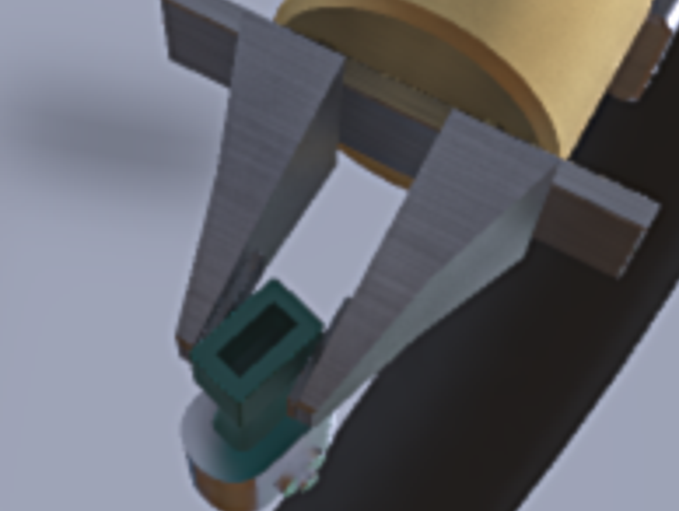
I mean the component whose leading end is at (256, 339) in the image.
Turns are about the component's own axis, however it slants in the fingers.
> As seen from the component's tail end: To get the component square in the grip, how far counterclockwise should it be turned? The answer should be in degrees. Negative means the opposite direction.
-17
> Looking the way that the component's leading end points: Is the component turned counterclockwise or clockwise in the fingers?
Counterclockwise
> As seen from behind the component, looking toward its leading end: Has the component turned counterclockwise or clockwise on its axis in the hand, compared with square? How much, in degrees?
Counterclockwise, 17°
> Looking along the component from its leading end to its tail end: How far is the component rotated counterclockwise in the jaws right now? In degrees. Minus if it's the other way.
-17
